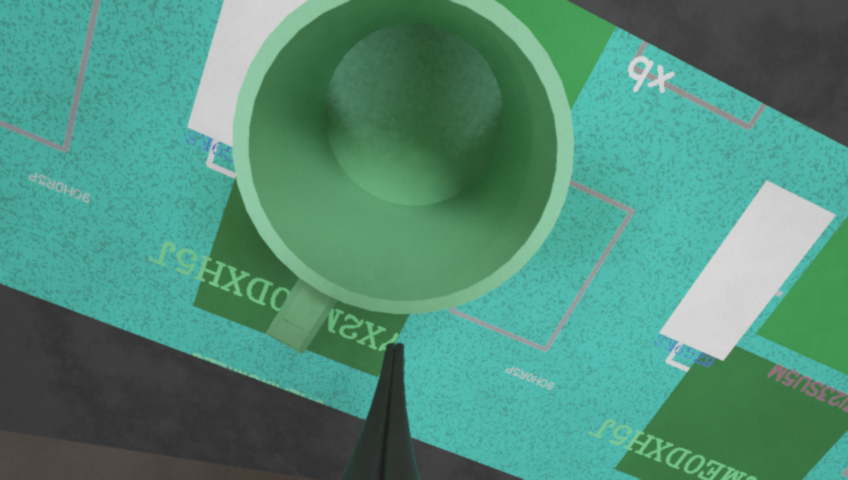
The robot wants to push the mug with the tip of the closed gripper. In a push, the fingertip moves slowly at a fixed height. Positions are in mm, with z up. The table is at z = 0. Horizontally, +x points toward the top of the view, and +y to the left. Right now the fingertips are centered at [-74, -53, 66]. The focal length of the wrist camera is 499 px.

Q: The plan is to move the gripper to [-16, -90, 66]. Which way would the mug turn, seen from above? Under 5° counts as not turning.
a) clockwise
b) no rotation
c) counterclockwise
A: c

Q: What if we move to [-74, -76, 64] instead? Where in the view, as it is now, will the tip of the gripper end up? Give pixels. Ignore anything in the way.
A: [472, 345]

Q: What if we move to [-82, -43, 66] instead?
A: [363, 371]

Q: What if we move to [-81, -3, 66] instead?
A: [235, 368]

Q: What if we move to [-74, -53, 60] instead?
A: [396, 339]
